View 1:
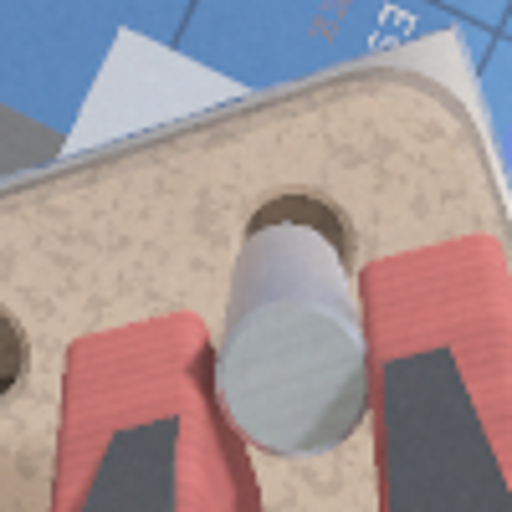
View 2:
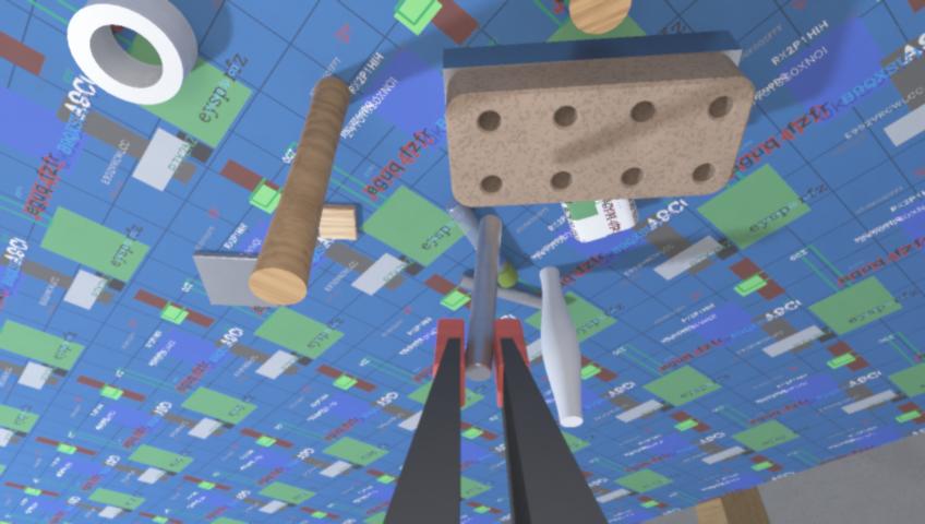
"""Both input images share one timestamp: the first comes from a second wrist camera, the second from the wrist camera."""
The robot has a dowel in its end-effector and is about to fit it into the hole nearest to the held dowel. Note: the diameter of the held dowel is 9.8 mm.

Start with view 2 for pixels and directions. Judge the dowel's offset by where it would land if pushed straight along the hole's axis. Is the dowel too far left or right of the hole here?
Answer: left
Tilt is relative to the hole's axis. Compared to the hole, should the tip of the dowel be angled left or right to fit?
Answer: Left.
